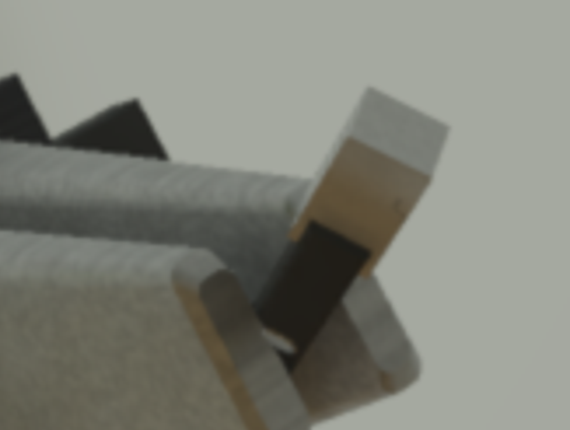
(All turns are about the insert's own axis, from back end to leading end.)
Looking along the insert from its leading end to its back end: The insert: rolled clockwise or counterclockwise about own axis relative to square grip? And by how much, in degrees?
Counterclockwise, 23°
